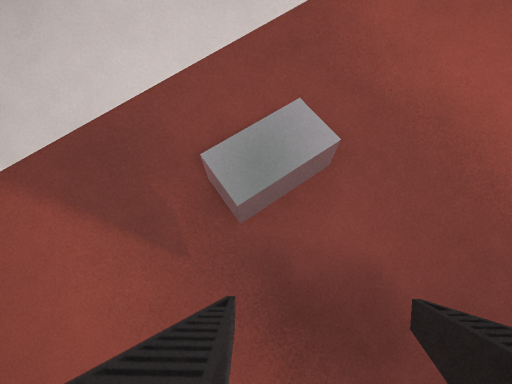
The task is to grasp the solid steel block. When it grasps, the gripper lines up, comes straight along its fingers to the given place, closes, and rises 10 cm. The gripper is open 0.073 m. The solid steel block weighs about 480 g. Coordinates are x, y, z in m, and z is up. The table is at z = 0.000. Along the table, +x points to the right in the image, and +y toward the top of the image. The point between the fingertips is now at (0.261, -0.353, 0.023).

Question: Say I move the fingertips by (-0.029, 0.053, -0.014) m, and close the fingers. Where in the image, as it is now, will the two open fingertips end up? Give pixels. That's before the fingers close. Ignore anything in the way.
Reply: (186, 205) and (322, 207)

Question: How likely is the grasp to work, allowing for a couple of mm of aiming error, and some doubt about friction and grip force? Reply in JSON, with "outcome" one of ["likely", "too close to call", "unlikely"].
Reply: {"outcome": "unlikely"}

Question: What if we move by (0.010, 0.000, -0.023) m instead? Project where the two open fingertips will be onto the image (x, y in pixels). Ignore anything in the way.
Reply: (258, 312) and (407, 315)

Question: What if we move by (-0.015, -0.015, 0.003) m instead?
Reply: (195, 354) and (385, 357)

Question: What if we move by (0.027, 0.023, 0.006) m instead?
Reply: (298, 252) and (468, 255)
